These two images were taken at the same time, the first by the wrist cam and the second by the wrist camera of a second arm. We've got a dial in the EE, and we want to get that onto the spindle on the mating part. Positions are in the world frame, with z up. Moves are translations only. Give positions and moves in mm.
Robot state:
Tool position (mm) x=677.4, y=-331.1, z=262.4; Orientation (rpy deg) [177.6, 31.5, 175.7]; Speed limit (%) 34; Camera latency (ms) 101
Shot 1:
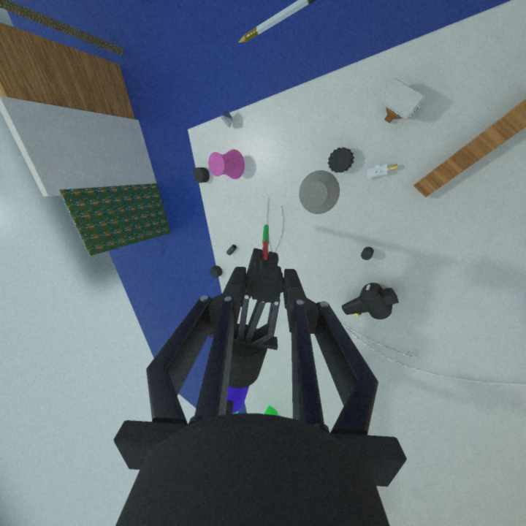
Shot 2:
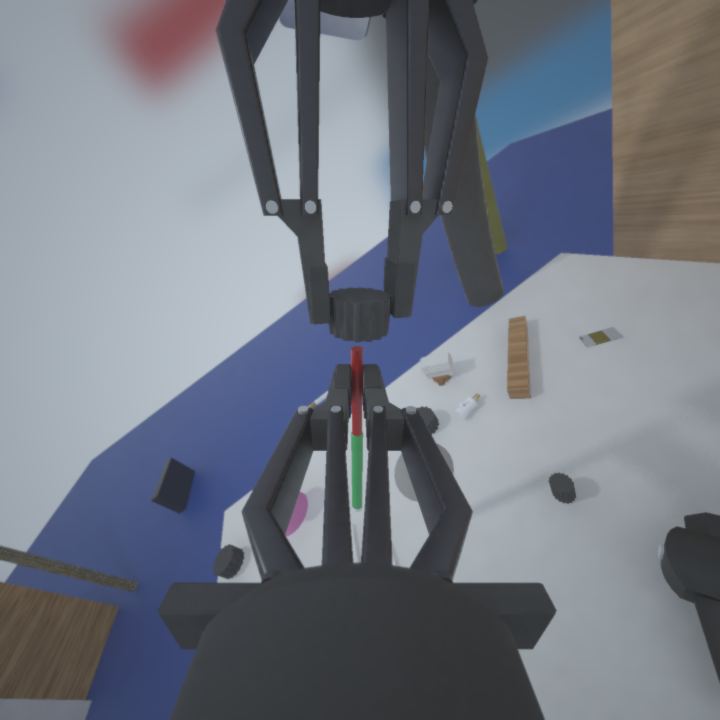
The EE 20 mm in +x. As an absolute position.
x=697.4, y=-331.1, z=262.4

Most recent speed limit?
34%
